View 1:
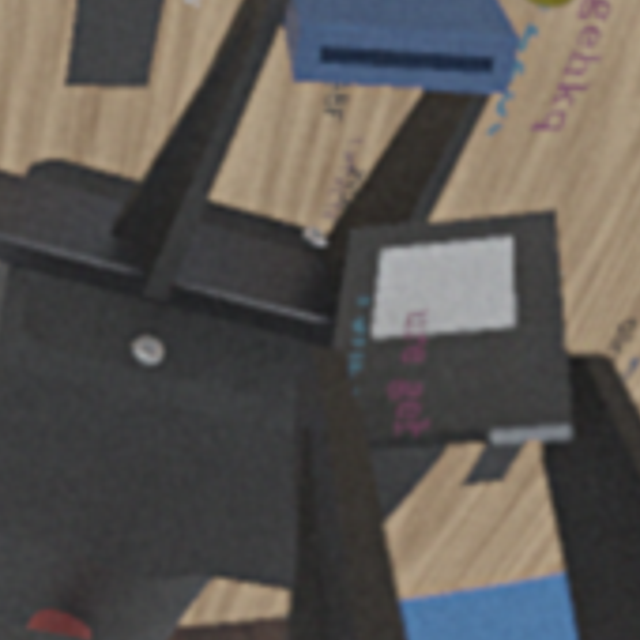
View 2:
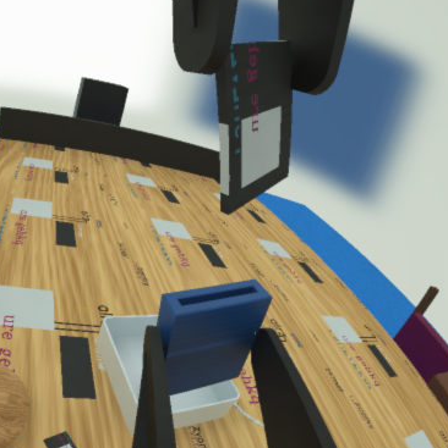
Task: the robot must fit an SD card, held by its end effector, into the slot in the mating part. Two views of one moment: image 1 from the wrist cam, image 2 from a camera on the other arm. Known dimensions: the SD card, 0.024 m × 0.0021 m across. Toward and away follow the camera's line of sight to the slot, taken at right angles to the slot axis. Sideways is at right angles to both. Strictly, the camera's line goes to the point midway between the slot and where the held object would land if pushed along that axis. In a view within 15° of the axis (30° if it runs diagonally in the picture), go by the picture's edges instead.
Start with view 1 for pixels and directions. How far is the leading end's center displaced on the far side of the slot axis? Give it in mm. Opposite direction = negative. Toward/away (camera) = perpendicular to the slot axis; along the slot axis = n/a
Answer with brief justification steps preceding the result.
View 1: leading end at (453, 225), slot at (408, 61)
View 2: leading end at (257, 192), slot at (220, 294)
Let g be the gap along the axis, d the offset away from view 1's camera, and s the offset to the right in view 1
s ≈ -1.5 mm
In view 1 it looks 19.4 mm out along the axis: 0.53 g + 0.85 d + 0.01 s = 19.4
In view 2 it looks 23.5 mm out along the axis: 0.81 g - 0.23 d + 0.54 s = 23.5
Solving: g = 31.0 mm, d = 3.5 mm
So: 3.5
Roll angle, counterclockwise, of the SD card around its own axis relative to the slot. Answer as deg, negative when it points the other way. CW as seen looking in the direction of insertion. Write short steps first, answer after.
Across its leading end, its midline runs from (352, 235) to (556, 214)
Matched to the slot, that would run from (352, 207) to (553, 243)
So it's rolled about 20° counterclockwise
So: 20
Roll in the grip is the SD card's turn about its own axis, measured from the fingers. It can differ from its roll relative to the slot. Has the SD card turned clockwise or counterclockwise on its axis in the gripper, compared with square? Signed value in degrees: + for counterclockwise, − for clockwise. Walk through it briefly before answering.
Across its leading end, its midline runs from (352, 235) to (556, 214)
Square in the fingers, that would run from (352, 206) to (553, 243)
So it's rolled about 20° counterclockwise
So: 20
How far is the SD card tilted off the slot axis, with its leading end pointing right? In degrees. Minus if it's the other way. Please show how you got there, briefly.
Leading end at (453, 225)
30 mm back along its center line: (444, 424)
If it were straight, that would be at (514, 423)
The difference has a component of 66.9 px left
At about 10.54 px/mm, that's 66.9 / 10.54 = 6.3 mm
Its tail end leans asin(6.3 / 30) = 12° that way, so its leading end points right
So: 12
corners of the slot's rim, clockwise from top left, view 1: (321, 47), (495, 58), (491, 75), (319, 64)
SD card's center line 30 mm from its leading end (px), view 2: (257, 52)
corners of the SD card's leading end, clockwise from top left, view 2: (220, 212), (280, 174), (288, 177), (228, 216)
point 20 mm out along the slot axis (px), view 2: (237, 229)
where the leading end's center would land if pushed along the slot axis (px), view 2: (228, 303)
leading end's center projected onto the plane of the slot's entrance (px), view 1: (406, 85)
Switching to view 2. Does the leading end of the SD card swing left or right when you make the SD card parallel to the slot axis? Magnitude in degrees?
left, 8°
